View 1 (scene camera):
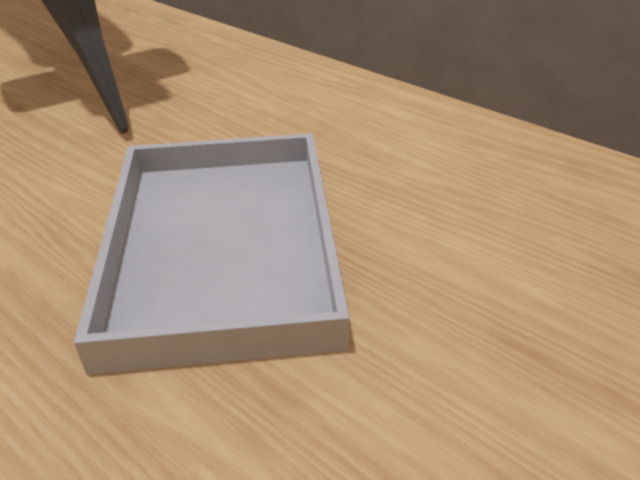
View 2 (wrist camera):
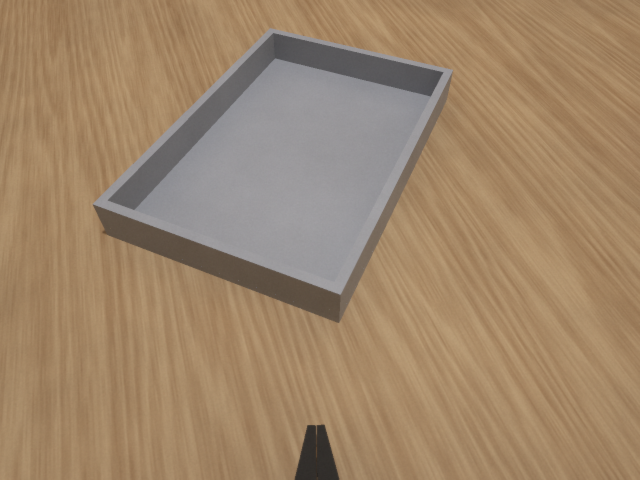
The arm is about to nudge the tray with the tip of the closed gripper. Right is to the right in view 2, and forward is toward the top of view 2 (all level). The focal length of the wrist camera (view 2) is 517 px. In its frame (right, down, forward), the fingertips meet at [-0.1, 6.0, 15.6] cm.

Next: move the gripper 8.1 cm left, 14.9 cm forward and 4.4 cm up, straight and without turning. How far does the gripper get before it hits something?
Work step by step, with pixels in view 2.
Path of the gripper's tip: [316, 437] to [124, 43]
Height above the table: 0.6 cm to 5.0 cm
Nothing is in the way.
Answer: All the way
